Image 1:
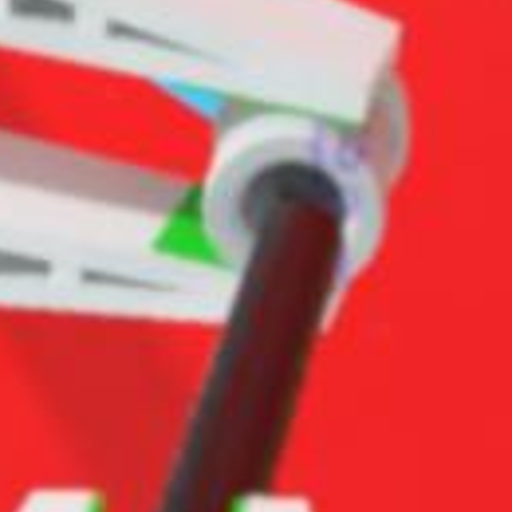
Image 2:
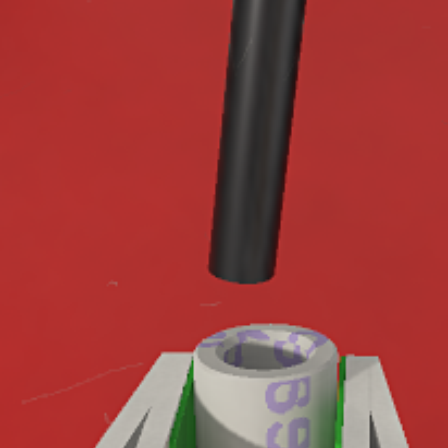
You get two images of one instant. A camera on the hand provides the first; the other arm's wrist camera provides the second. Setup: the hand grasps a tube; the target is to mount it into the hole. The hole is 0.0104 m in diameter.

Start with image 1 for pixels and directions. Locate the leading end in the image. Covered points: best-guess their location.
(302, 236)
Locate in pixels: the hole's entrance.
(293, 214)
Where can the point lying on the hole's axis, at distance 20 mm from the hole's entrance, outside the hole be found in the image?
(270, 318)
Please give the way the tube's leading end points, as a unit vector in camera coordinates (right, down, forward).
[0.14, -0.55, 0.82]
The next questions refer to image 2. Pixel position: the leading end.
(241, 270)
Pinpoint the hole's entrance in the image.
(265, 349)
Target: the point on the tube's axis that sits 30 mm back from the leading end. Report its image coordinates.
(267, 22)
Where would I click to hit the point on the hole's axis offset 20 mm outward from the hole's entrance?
(264, 189)
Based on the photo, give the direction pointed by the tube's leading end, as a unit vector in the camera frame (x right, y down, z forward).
[-0.13, 0.93, 0.33]
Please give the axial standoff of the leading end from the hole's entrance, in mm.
9.6 mm
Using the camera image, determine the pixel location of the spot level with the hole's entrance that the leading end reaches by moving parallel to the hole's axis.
(242, 344)
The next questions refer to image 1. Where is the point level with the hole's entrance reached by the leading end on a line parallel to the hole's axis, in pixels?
(311, 190)
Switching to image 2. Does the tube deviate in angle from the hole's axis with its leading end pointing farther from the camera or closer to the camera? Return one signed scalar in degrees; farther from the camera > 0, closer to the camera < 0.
5
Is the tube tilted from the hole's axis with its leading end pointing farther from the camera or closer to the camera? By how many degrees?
Farther, 5°
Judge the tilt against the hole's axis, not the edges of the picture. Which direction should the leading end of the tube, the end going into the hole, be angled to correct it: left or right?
right
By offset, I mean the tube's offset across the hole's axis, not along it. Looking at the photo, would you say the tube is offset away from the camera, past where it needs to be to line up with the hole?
Yes
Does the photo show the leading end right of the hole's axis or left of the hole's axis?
Left
